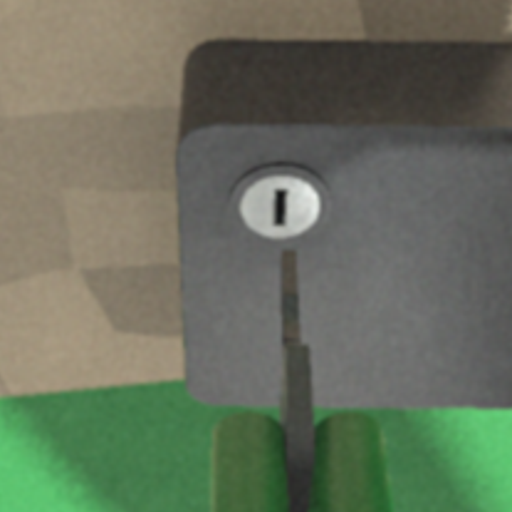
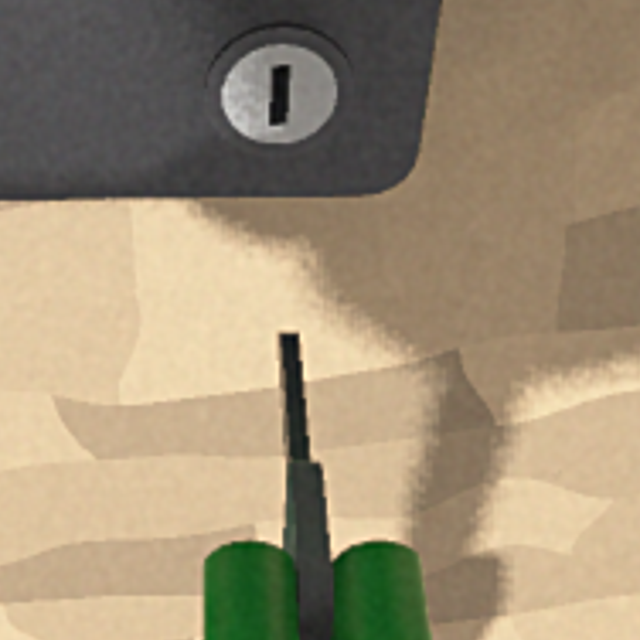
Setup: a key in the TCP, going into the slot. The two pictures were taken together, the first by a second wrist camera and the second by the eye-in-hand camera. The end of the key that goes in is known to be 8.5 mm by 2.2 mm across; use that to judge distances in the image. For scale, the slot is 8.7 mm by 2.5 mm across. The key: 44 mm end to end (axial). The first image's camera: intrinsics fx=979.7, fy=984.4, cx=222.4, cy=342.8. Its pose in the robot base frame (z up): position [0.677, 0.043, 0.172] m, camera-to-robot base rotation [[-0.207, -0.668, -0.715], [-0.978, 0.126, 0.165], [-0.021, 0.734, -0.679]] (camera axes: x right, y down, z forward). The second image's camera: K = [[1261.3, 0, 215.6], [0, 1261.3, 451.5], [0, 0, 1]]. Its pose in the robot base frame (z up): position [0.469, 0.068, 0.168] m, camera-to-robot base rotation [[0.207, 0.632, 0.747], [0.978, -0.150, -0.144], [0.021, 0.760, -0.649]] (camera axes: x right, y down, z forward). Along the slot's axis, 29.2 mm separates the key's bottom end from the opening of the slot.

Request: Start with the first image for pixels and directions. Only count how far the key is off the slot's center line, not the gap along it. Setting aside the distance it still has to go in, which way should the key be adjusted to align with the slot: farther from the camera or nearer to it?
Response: Farther
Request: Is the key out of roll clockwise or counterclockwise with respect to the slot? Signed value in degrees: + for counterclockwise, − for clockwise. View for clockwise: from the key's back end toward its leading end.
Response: 0
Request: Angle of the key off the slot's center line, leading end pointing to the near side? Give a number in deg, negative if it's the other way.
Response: 0
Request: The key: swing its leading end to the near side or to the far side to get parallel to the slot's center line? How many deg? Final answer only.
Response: 0°
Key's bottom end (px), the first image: x=288, y=255
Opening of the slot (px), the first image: x=280, y=207
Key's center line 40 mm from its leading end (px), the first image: x=296, y=468
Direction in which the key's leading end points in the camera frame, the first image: [0.02, -0.73, 0.68]
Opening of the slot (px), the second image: x=279, y=95
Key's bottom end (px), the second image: x=286, y=339
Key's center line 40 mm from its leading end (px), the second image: x=309, y=620
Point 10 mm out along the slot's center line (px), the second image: x=284, y=143
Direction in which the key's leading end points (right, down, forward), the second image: [-0.02, -0.76, 0.65]
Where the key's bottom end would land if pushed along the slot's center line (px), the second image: x=274, y=188
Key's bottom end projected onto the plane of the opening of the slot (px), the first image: x=284, y=142
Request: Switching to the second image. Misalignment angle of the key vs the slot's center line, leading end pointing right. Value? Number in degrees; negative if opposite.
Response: 0
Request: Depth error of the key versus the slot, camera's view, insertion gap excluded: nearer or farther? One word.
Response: farther
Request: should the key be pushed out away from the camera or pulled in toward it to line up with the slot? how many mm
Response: pulled in toward the camera, 14.4 mm
